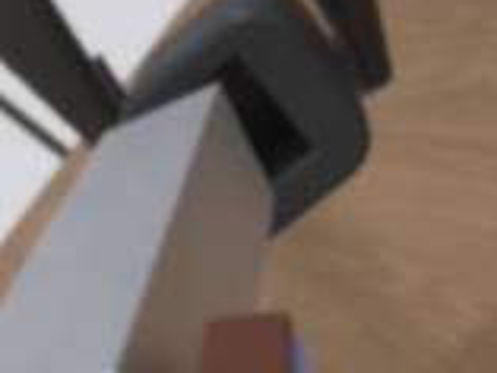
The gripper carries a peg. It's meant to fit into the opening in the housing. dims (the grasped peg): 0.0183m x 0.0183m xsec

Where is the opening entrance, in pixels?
[230, 142]

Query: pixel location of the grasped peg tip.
[191, 162]

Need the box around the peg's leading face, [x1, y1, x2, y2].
[117, 91, 263, 229]

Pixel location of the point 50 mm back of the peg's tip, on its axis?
[135, 318]

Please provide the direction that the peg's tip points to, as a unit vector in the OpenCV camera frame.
[0.03, -0.50, 0.87]

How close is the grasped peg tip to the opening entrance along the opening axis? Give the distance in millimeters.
11.3 mm

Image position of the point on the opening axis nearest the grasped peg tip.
[227, 164]

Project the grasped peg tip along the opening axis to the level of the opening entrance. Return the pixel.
[196, 141]

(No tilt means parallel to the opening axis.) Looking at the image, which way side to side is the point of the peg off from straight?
Right

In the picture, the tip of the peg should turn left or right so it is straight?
left

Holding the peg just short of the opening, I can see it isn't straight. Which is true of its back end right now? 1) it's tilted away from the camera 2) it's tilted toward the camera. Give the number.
1

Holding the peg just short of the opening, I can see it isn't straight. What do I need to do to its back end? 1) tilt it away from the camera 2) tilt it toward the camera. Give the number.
2

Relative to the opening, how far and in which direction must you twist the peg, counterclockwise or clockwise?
Twist it 15° counterclockwise.

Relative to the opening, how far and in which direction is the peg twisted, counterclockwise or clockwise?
It's twisted 15° clockwise.
